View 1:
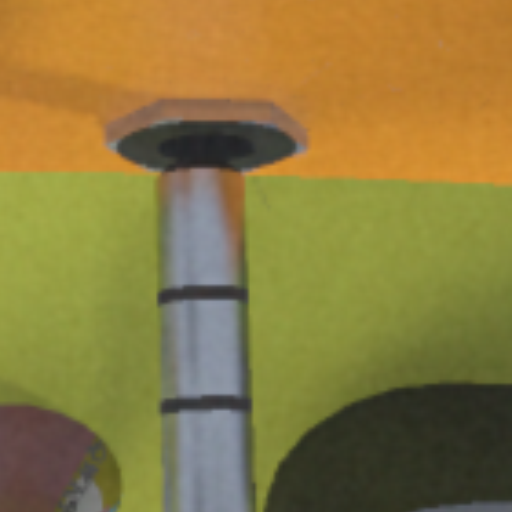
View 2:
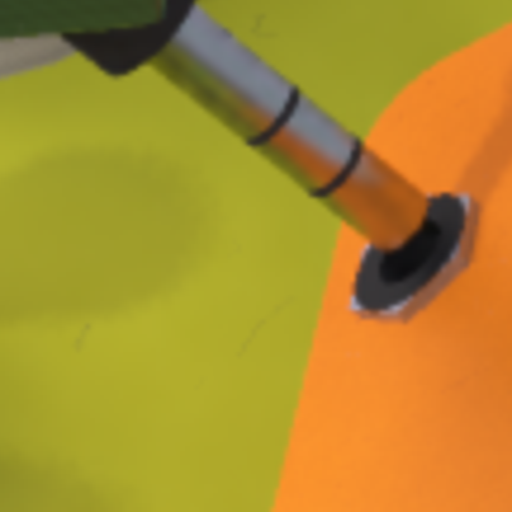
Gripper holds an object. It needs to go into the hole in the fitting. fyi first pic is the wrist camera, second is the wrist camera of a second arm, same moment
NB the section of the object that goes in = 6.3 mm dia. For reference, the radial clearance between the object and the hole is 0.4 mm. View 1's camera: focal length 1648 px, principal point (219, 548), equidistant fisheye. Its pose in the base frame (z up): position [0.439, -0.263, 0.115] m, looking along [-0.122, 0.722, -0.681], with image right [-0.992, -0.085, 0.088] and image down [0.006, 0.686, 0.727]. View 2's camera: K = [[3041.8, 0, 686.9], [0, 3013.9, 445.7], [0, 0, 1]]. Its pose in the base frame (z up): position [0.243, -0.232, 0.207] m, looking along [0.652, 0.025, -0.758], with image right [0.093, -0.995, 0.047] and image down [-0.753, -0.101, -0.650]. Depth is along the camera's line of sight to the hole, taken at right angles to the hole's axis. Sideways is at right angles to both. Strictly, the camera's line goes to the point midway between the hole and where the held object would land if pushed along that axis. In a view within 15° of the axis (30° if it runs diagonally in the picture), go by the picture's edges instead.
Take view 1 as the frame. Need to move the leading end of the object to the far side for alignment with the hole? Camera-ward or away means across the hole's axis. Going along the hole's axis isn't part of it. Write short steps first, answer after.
View 1: tip at (199, 166), hole at (206, 147)
View 2: tip at (409, 227), hole at (409, 252)
Let g be the gap along the axis, d the offset away from view 1's camera, and s the offset to the right in view 1
s ≈ -0.6 mm
In view 1 it looks 1.3 mm out along the axis: 0.96 g + 0.29 d = 1.3
In view 2 it looks -1.6 mm across the axis (down is positive): 0.84 d + 0.53 s = -1.6
Solving: g = 1.8 mm, d = -1.5 mm
Final answer: yes
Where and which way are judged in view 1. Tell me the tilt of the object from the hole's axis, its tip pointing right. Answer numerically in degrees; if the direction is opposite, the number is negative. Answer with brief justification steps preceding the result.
Tip at (199, 166)
20 mm back along its center line: (207, 451)
If it were straight, that would be at (202, 450)
The difference has a component of 5.5 px right
At about 14.68 px/mm, that's 5.5 / 14.68 = 0.4 mm
Its tail end leans asin(0.4 / 20) = 1° that way, so its tip points left
Final answer: -1
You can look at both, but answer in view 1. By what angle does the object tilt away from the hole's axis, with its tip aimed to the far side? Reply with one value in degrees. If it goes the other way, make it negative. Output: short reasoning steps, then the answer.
If it were straight, the object would be seen about 74° from end-on
It's seen about 76° from end-on
Its tail end leans 76 - 74 = 2° to the far side, so its tip points to the near side
Final answer: -2
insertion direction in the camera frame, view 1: [-0.01, -1.00, 0.05]
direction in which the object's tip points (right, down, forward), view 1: [-0.03, -1.00, 0.01]
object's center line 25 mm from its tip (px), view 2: (197, 55)
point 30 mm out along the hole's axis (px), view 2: (166, 33)
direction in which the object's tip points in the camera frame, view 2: [0.64, 0.53, 0.56]
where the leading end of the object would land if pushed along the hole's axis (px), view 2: (422, 240)
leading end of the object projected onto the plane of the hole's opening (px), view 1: (198, 141)
